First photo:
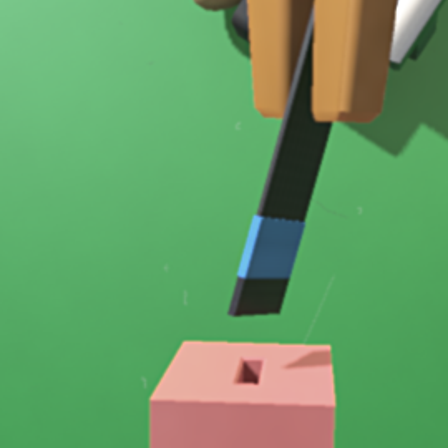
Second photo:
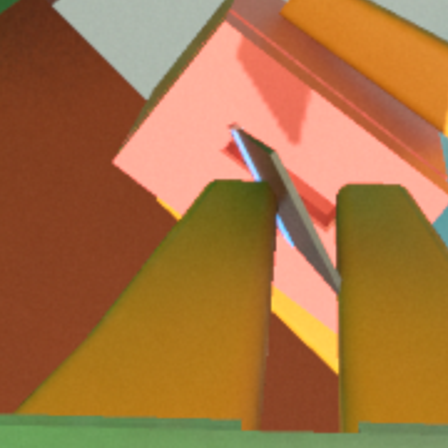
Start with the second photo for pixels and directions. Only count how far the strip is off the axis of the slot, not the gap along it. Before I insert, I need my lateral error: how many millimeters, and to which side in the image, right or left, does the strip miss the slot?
2 mm, left
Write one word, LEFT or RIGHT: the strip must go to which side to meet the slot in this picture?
RIGHT
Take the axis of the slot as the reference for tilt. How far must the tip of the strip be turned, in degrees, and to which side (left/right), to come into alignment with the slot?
6 degrees, right
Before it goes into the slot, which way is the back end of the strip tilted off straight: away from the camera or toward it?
The back end is tilted 13° toward the camera.
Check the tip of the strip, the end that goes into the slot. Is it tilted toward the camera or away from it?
Away from it
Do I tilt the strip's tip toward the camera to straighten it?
Yes.
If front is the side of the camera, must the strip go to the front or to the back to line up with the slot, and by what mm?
To the back, 1 mm.
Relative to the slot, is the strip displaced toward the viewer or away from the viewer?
Toward the viewer
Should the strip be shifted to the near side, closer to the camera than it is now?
No
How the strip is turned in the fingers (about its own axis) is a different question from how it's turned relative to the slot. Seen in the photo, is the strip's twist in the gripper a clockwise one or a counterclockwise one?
It's a counterclockwise twist.
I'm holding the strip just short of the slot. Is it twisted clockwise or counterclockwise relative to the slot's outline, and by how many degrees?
Clockwise, 25 degrees.
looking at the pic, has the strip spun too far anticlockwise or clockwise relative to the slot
clockwise
